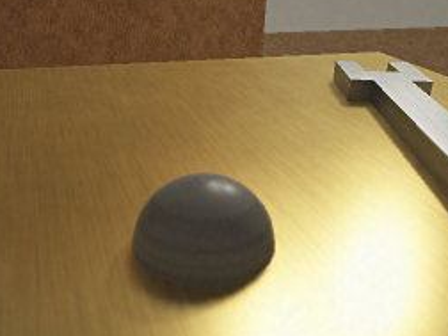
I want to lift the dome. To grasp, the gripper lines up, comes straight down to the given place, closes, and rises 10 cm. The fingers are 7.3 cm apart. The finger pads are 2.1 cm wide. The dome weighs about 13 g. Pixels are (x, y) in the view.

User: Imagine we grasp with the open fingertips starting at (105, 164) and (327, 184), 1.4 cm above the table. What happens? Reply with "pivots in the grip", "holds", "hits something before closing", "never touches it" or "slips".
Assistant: slips
